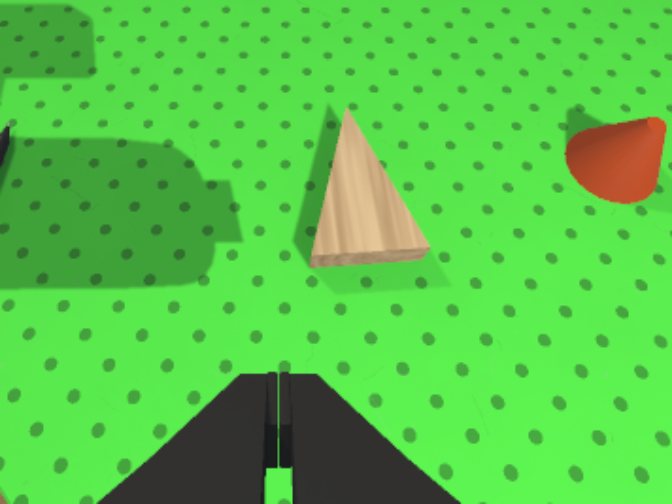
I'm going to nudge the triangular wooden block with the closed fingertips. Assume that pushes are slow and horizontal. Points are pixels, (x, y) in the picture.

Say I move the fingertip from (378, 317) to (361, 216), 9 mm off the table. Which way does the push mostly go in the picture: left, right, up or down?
up

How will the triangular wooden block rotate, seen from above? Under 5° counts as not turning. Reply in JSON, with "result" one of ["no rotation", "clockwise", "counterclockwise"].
{"result": "no rotation"}
